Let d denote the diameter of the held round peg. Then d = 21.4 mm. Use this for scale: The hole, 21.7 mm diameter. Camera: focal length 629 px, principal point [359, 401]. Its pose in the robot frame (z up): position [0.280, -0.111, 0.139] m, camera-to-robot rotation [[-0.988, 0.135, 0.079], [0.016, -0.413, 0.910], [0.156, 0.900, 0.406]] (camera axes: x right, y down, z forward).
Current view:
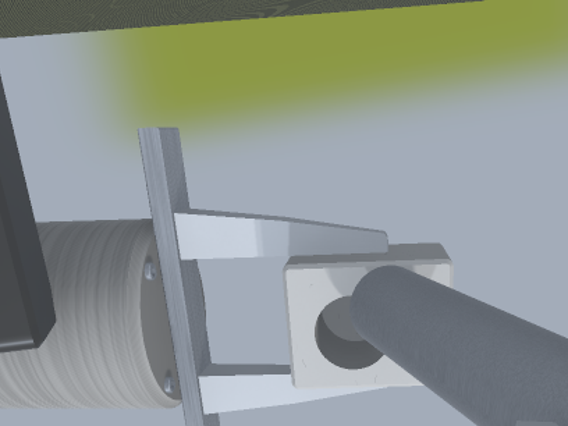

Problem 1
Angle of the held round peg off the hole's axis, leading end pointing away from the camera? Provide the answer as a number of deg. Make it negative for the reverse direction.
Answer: 1
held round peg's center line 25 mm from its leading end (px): [429, 330]
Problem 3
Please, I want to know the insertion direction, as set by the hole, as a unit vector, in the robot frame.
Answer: [0.00, 1.00, 0.02]
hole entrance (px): [352, 333]
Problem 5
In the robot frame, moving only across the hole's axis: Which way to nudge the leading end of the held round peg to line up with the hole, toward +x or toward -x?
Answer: +x
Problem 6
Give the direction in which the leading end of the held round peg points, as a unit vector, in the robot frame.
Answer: [0.37, 0.93, -0.03]
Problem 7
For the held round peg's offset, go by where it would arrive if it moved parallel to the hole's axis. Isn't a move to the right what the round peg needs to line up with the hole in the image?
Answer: No
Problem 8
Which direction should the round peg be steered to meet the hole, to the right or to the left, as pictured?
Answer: It should be steered to the left.
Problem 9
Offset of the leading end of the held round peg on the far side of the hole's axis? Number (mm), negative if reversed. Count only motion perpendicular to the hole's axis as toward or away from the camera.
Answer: -10
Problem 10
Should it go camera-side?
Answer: No.
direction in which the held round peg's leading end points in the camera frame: [-0.35, -0.36, 0.86]
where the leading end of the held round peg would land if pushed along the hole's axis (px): [386, 299]
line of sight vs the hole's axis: 17°
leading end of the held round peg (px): [387, 305]
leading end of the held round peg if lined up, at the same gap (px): [352, 340]
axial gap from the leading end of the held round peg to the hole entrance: 7 mm
